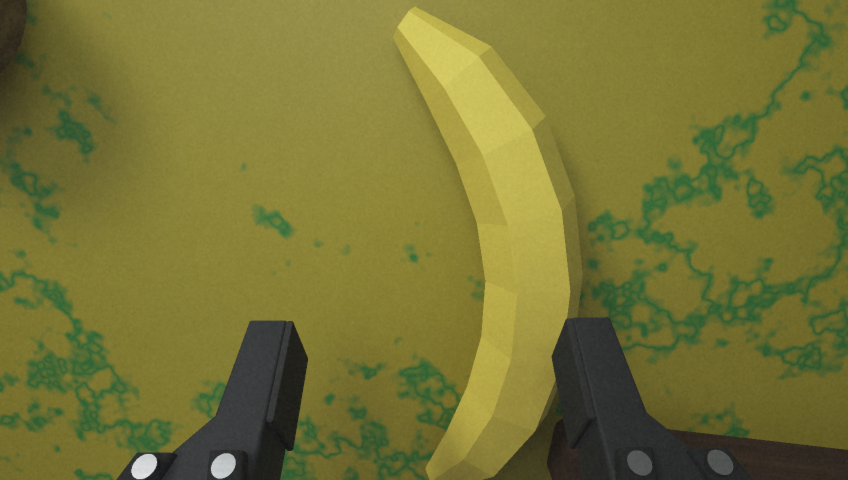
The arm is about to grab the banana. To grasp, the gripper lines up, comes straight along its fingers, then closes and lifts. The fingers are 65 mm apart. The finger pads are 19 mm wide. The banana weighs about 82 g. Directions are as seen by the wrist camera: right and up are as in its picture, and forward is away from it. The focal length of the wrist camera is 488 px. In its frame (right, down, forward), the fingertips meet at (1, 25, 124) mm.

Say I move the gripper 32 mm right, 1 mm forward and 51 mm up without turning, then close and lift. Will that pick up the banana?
No

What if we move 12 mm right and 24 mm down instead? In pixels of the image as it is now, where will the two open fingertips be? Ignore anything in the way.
(347, 433) and (603, 431)

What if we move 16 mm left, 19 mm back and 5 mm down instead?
(205, 380) and (507, 378)

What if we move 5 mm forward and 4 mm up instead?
(307, 321) and (554, 318)
